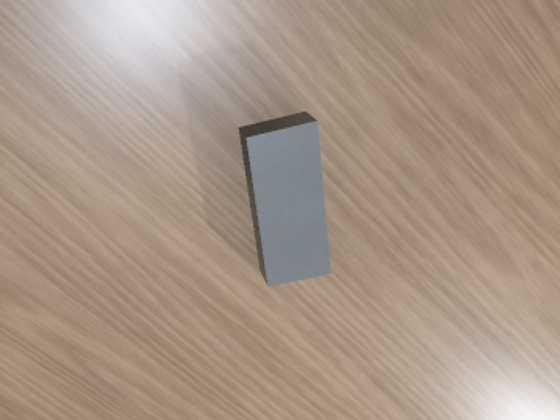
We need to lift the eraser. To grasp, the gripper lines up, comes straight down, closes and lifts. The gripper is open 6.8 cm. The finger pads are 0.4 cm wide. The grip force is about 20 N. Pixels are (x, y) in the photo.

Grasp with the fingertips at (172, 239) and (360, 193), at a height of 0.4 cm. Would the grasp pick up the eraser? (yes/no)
yes
